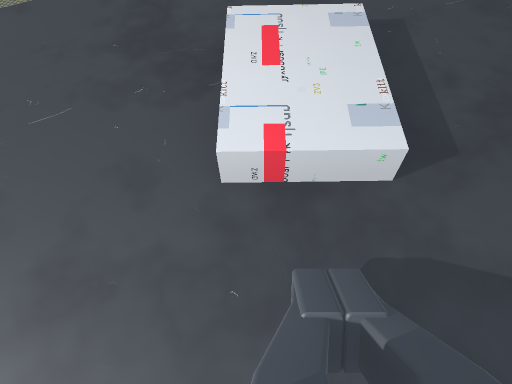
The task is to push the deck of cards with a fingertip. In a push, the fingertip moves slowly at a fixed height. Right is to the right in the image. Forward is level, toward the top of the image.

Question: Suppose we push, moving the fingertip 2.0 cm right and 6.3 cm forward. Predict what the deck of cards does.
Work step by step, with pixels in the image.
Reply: The push goes from (325, 293) to (359, 135).
In the image, it goes mostly up.
The center of mass is at (299, 82). Projected to the push's height, it's at (300, 75).
The push's line passes right of the center of mass.
Pushing up, right of the center of mass, turns it counterclockwise.
Answer: It slides, and turns counterclockwise by about 10° (seen from above).

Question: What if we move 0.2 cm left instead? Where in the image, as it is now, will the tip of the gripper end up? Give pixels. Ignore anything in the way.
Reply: (319, 293)

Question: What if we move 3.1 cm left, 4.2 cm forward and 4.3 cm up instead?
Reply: (215, 85)

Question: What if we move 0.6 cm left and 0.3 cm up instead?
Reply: (306, 290)
